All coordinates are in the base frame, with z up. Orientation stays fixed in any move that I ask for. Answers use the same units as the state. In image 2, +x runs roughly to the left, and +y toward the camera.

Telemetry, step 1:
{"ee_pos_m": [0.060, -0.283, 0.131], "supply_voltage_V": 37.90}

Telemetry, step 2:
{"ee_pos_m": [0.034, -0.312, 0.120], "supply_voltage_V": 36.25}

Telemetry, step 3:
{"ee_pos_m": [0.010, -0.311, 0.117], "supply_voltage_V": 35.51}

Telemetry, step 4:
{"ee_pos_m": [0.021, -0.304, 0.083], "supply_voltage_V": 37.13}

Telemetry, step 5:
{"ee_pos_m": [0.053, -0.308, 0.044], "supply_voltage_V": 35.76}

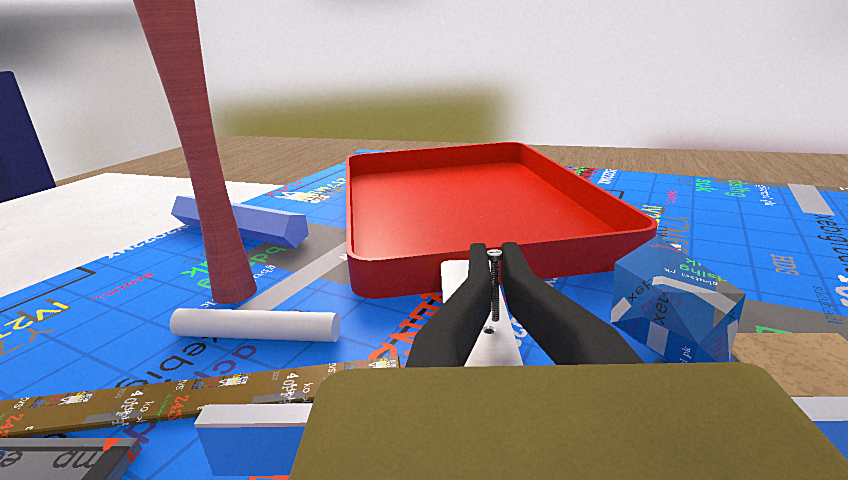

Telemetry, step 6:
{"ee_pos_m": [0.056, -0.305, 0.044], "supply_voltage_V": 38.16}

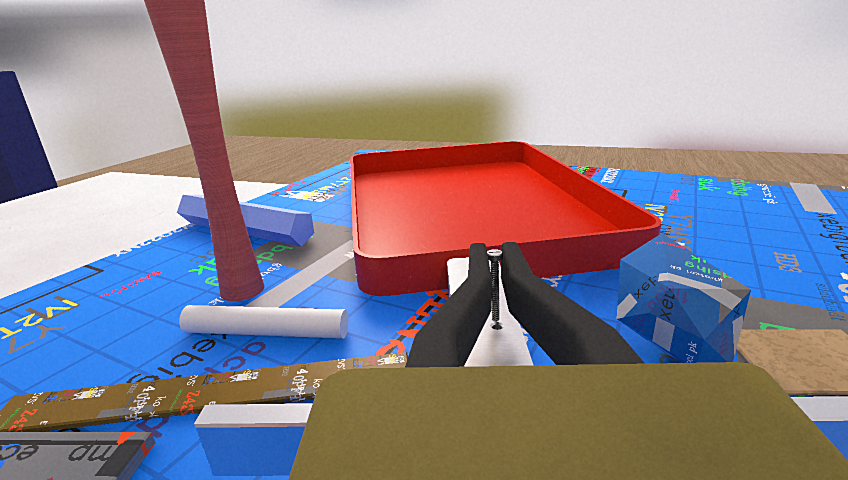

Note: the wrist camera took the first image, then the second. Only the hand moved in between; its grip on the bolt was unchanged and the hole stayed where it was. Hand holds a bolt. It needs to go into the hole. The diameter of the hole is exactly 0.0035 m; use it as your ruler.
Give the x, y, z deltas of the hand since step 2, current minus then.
[0.022, 0.007, -0.076]
